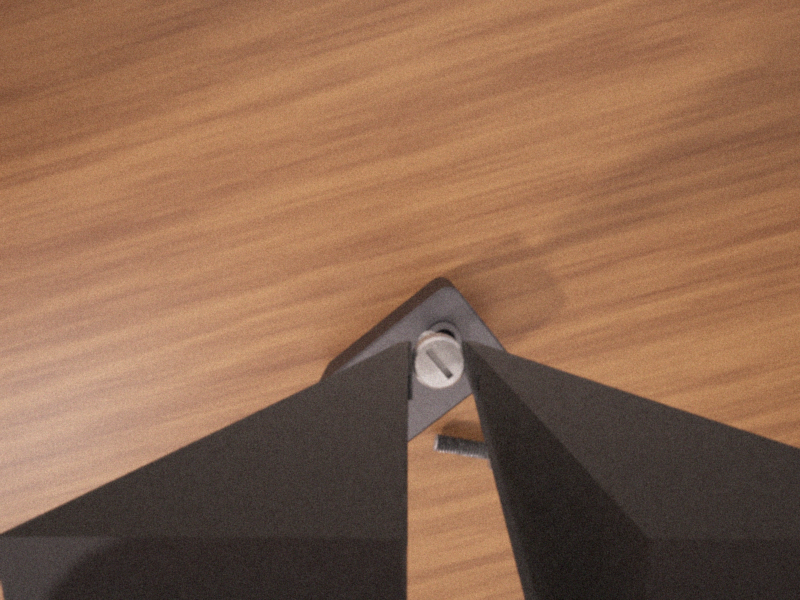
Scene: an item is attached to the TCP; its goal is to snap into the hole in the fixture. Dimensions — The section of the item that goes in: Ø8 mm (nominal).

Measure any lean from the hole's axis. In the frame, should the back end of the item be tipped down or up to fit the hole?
down
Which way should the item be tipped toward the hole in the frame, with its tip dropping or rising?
rising
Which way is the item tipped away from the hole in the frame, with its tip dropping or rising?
dropping
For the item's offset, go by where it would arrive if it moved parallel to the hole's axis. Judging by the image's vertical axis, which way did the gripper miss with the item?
Up
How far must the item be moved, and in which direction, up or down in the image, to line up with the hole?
1.4 mm down
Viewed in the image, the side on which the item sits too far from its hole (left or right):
Left
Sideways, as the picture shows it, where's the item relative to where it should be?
Too far left
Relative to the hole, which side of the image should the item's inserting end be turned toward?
Right
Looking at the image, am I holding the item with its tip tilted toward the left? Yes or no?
Yes
